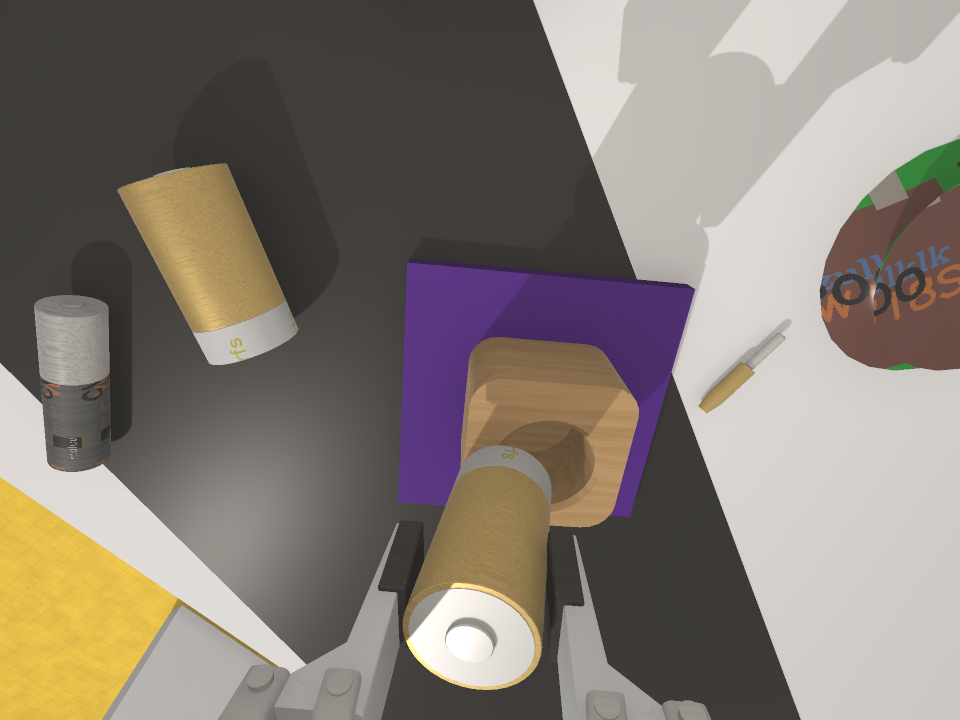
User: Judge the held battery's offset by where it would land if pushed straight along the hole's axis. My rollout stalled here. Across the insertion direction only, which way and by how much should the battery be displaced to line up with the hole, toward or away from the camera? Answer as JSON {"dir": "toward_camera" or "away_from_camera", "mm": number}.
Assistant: {"dir": "toward_camera", "mm": 1}

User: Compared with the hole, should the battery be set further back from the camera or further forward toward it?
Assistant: Further forward

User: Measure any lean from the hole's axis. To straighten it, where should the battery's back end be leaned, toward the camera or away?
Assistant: It should be leaned away from the camera.

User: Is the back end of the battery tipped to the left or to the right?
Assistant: left

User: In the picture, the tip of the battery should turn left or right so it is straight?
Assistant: left

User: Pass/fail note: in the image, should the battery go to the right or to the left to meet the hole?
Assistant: To the right
